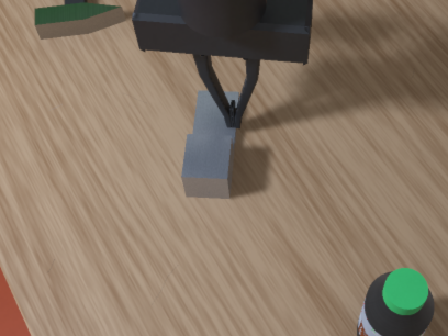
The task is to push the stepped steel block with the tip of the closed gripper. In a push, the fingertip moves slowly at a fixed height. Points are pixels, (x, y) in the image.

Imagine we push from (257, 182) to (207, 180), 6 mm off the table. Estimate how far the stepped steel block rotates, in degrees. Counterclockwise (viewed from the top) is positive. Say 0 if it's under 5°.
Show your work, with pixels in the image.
In the image, it goes mostly left.
The center of mass is at (210, 153). Projected to the push's height, it's at (211, 158).
The push's line passes below the center of mass.
Pushing left, below the center of mass, turns it clockwise.
Answer: -29
